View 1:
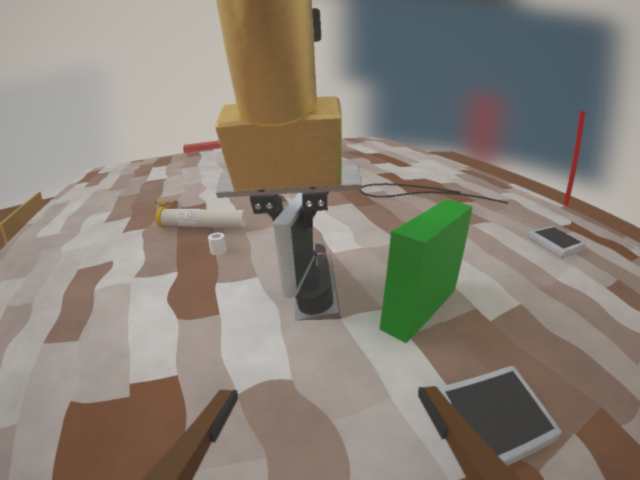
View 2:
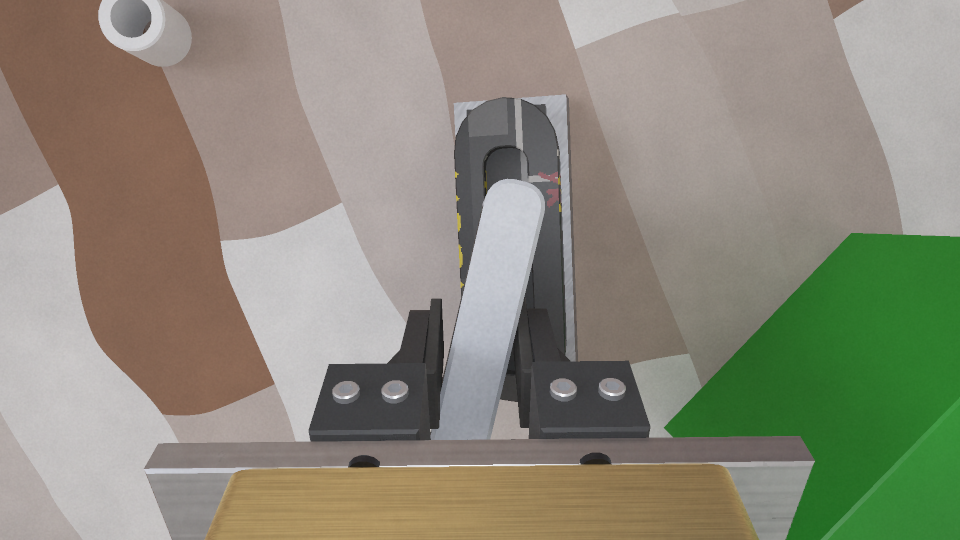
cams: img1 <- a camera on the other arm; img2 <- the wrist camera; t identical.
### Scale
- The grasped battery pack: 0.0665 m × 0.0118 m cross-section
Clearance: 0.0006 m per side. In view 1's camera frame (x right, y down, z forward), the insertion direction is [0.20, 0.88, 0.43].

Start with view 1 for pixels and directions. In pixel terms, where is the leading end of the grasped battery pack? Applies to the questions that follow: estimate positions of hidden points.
[299, 275]
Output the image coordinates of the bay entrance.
[310, 268]
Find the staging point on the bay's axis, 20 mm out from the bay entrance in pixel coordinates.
[305, 249]
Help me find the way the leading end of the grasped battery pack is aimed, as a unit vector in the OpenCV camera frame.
[0.05, 0.90, 0.43]
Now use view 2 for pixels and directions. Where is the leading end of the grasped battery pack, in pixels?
[480, 302]
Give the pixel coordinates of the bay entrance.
[509, 262]
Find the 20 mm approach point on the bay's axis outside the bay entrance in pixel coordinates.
[501, 268]
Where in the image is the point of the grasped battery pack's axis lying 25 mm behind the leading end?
[480, 316]
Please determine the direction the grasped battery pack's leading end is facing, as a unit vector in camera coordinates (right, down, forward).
[0.00, -0.09, 1.00]
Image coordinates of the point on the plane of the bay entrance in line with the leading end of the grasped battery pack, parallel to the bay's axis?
[481, 301]
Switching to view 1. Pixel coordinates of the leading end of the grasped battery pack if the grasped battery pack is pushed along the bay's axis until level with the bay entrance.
[300, 277]
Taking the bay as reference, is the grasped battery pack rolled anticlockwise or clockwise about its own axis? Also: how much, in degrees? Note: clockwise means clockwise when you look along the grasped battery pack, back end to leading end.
16 degrees clockwise
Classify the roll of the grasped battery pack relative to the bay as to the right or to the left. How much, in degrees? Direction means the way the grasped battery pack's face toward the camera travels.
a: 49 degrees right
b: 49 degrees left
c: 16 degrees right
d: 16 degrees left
d
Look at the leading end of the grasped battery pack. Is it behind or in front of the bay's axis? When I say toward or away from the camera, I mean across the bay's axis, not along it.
in front
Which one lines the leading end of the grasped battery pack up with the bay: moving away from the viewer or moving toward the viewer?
away
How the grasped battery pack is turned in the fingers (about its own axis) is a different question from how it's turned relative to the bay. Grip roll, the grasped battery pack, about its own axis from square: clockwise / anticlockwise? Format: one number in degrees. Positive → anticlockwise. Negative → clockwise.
-14
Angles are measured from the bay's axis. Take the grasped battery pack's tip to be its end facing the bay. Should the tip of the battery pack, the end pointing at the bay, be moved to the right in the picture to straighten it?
Yes
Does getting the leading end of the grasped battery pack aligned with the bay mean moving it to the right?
yes
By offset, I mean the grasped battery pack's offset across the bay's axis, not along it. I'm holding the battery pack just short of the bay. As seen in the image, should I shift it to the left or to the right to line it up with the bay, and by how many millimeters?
To the right, 10 mm
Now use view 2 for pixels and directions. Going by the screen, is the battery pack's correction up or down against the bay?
The correction is up on the screen.
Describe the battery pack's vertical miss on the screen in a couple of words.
Too far down
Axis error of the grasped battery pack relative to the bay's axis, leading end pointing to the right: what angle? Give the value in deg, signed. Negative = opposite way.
-9
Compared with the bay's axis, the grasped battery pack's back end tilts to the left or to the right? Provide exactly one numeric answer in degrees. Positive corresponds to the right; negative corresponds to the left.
+9
